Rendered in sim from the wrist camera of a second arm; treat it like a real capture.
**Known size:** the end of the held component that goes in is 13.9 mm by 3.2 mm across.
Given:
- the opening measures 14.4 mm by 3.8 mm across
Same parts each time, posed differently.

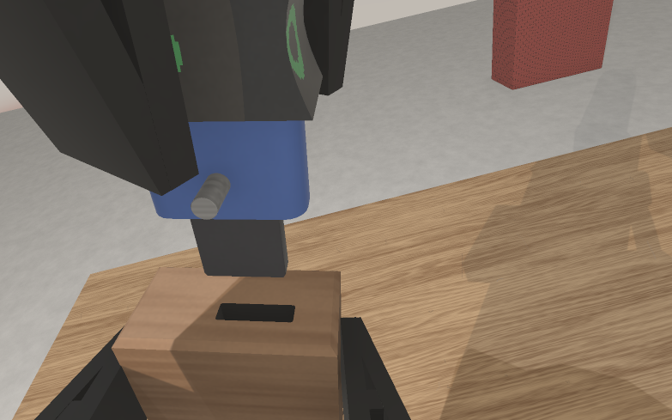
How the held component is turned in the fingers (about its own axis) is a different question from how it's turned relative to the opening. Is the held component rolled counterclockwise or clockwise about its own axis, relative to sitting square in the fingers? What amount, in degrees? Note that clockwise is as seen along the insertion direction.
28° counterclockwise
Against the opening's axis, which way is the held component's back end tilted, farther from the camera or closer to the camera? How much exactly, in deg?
0°
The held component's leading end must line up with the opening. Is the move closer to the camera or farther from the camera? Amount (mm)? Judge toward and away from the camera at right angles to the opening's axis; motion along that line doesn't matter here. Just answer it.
0.1 mm closer
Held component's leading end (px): [247, 269]
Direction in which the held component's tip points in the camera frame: [0.04, 0.87, 0.50]

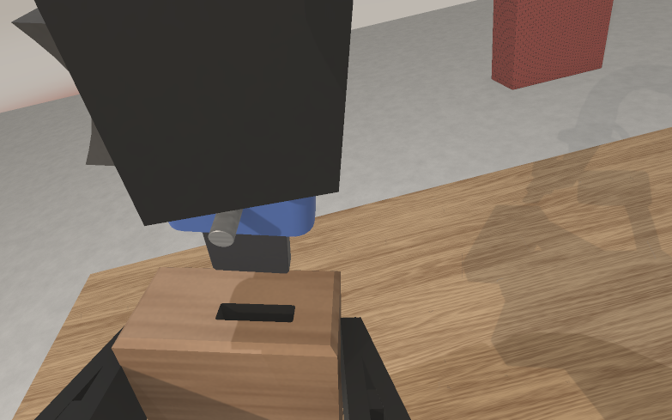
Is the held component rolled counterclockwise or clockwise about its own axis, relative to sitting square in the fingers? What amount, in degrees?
17° clockwise
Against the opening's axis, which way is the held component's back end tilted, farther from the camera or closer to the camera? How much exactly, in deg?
11° closer
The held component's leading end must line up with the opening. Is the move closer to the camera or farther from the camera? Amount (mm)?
4.0 mm closer
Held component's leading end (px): [252, 264]
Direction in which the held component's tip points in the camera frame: [-0.02, 0.76, 0.65]

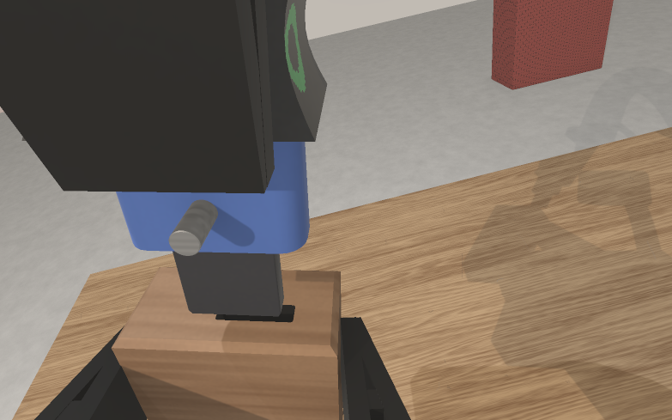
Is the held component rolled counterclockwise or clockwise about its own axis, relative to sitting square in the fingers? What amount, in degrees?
0°
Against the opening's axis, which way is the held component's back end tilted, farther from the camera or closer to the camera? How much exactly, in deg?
2° farther
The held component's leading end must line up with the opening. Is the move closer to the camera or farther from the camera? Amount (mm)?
7.8 mm farther
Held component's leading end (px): [237, 306]
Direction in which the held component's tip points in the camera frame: [0.03, 0.89, 0.46]

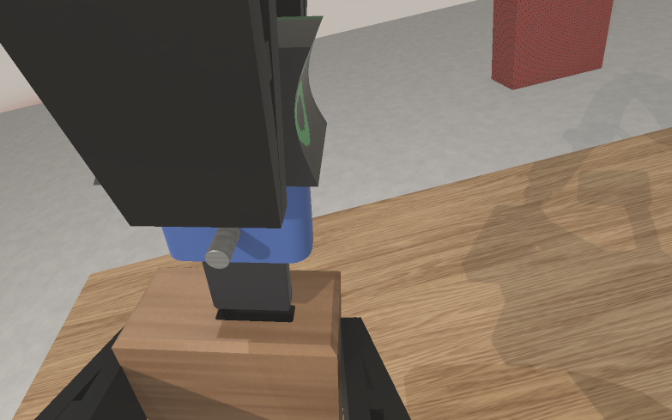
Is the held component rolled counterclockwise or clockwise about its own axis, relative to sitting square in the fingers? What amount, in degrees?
0°
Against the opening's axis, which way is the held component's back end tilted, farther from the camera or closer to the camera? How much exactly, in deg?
0°
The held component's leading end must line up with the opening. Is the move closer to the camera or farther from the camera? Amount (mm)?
0.0 mm
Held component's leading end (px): [253, 302]
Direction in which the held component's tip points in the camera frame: [0.04, 0.87, 0.50]

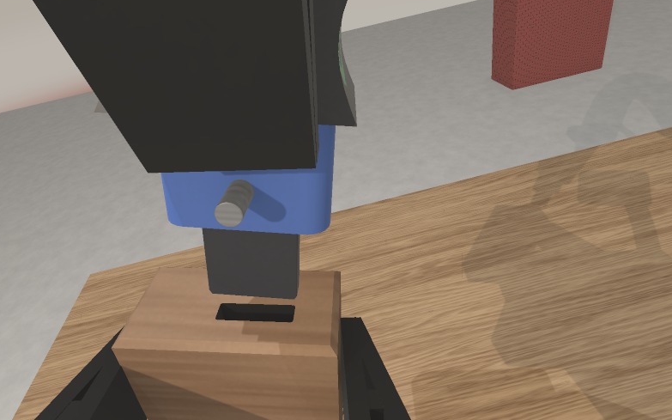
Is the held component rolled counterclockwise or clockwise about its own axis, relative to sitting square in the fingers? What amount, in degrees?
0°
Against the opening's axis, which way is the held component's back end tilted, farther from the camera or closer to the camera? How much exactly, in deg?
4° farther
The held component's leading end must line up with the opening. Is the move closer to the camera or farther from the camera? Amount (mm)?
4.9 mm farther
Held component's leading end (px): [255, 289]
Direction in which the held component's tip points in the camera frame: [-0.04, 0.91, 0.42]

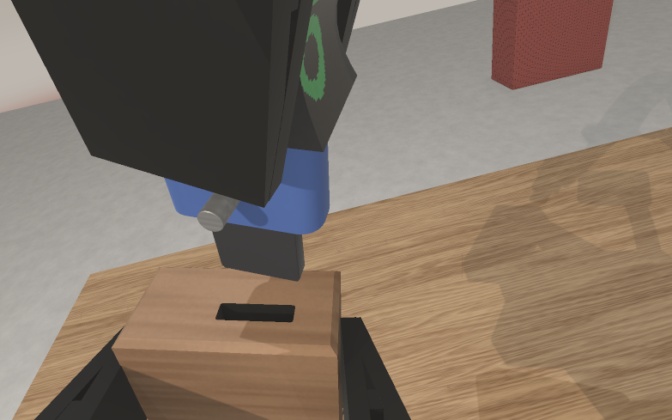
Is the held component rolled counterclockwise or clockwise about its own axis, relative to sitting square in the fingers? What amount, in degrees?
0°
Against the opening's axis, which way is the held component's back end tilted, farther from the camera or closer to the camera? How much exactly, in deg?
6° closer
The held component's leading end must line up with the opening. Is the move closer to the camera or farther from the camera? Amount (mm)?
1.0 mm farther
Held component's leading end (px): [263, 267]
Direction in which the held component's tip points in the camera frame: [0.03, 0.81, 0.58]

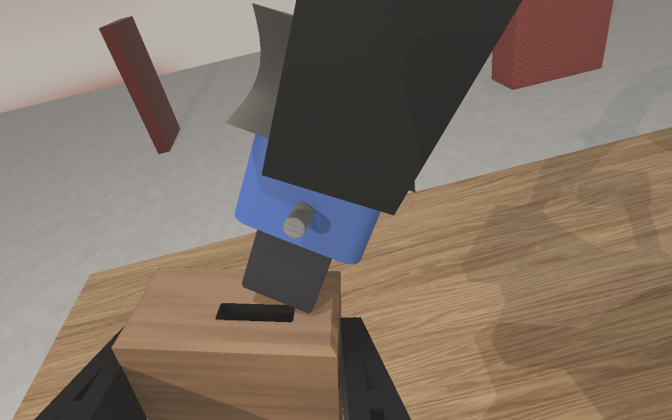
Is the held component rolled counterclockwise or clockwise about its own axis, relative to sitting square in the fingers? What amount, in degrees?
9° clockwise
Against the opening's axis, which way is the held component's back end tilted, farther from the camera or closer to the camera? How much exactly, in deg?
4° farther
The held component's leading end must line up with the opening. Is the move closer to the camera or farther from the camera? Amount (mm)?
0.7 mm closer
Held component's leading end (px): [278, 295]
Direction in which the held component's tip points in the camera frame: [-0.30, 0.89, 0.34]

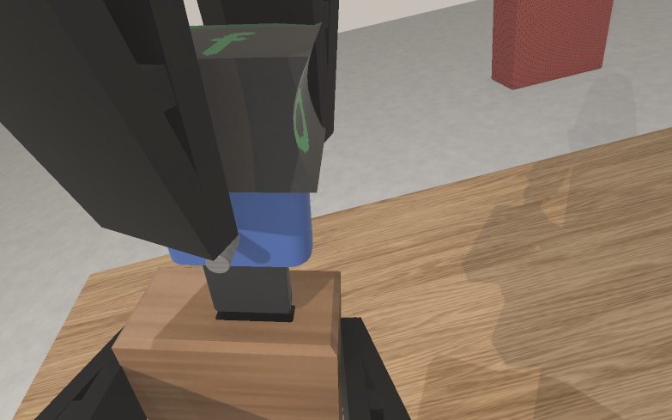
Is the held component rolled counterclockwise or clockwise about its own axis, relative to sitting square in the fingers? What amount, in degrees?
21° counterclockwise
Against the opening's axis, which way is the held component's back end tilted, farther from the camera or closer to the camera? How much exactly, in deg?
0°
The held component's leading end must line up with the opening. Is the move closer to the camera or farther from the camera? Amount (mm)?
0.2 mm closer
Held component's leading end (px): [254, 305]
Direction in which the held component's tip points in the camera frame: [0.04, 0.86, 0.50]
